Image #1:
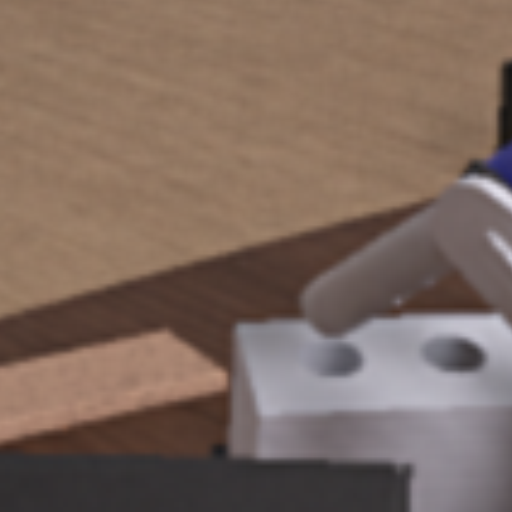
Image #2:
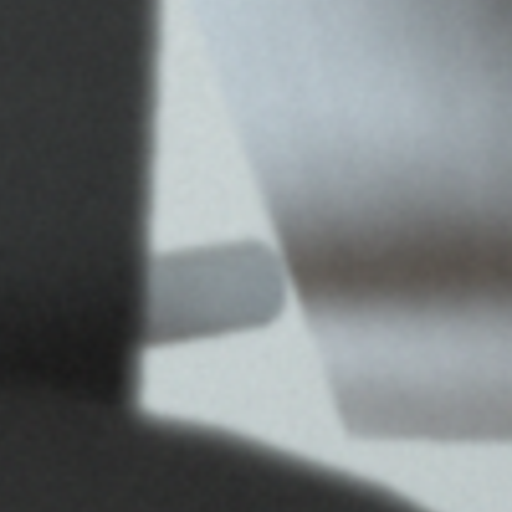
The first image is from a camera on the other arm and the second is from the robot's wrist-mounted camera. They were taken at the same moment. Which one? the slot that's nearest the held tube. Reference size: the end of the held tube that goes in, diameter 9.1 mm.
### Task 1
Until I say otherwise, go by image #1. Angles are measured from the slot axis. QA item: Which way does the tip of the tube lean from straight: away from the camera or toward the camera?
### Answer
The tip leans 21° away from the camera.
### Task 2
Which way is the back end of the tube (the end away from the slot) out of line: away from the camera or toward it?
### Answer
Toward it
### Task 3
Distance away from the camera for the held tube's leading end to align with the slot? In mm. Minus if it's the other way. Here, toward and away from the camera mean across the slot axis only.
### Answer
1
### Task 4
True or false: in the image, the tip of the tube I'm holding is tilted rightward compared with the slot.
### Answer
False
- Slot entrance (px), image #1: x=330, y=358
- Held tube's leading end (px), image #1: x=323, y=313
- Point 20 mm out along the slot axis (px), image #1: x=340, y=243
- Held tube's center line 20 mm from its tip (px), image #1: x=416, y=254
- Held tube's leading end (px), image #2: x=265, y=281
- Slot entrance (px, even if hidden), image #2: x=348, y=272
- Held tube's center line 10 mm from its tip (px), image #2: x=175, y=296
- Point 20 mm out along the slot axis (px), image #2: x=149, y=265
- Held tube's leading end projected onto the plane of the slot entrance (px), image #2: x=349, y=283
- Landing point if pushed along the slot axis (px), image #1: x=319, y=360
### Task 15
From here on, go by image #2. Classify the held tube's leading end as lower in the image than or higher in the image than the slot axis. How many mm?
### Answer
Lower, 1 mm
